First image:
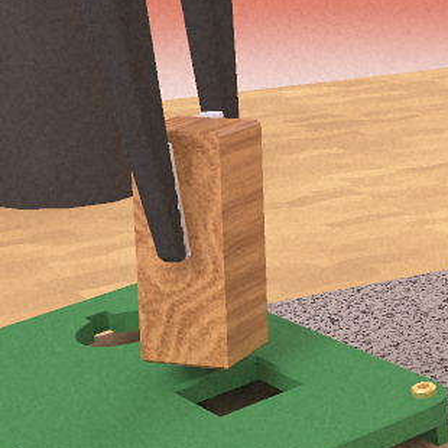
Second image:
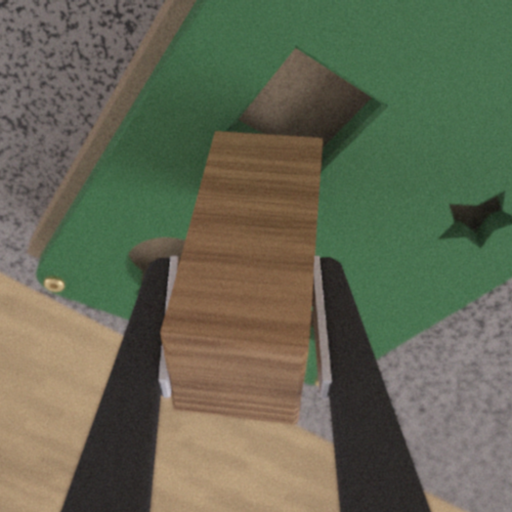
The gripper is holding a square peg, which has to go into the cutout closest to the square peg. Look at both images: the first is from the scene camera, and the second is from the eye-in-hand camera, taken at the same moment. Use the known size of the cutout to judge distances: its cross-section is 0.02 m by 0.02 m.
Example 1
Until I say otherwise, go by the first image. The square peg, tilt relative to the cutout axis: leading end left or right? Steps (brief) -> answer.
Leading end at (206, 353)
30 mm back along its center line: (200, 214)
If it were straight, that would be at (182, 218)
The difference has a component of 18.0 px right
At about 4.93 px/mm, that's 18.0 / 4.93 = 3.7 mm
Its back end leans asin(3.7 / 30) = 7° that way, so its leading end points left
Final answer: left

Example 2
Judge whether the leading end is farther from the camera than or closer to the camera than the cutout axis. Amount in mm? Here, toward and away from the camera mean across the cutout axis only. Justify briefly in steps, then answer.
The first image: leading end at (206, 353), cutout at (239, 385)
The second image: leading end at (267, 175), cutout at (304, 119)
Let g be the gap along the axis, d the offset away from the first image's camera, and s the offset to the right in the first image
s ≈ -5.6 mm
In the first image it looks 7.8 mm out along the axis: 0.93 g + 0.38 d = 7.8
In the second image it looks -8.3 mm across the axis (right is positive): -0.94 d - 0.34 s = -8.3
Solving: g = 4.0 mm, d = 10.9 mm
Final answer: 10.9 mm farther

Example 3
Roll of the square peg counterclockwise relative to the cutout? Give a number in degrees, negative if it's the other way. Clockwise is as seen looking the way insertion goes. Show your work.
Across its leading end, its midline runs from (167, 349) to (245, 357)
Matched to the cutout, that would run from (185, 343) to (228, 363)
So it's rolled about 34° counterclockwise
Final answer: 34

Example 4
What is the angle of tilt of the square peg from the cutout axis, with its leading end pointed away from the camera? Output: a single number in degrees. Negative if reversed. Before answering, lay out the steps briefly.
If it were straight, the square peg would be seen about 69° from end-on
It's seen about 73° from end-on
Its back end leans 73 - 69 = 4° farther from the camera, so its leading end points closer to the camera
Final answer: -4

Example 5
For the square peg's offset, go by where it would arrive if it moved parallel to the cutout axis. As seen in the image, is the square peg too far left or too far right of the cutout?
Too far left
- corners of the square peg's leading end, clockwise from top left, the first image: (146, 362), (187, 338), (263, 345), (226, 369)
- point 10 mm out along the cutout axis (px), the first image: (231, 340)
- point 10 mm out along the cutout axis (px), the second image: (308, 154)
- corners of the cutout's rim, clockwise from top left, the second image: (295, 50), (382, 106), (312, 176), (230, 131)
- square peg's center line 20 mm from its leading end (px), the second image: (255, 246)
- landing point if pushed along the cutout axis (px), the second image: (266, 162)
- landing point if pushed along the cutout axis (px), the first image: (209, 370)
